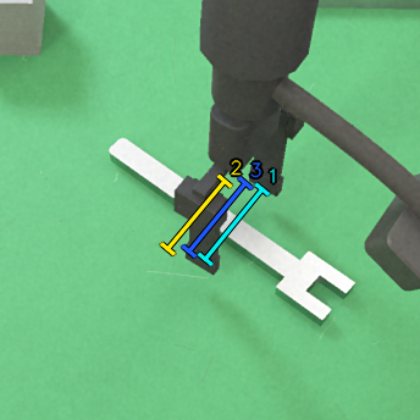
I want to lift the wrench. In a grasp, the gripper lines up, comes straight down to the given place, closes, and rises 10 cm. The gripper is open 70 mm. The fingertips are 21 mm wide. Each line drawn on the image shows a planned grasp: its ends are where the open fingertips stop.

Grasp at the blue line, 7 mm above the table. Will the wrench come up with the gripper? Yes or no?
Yes
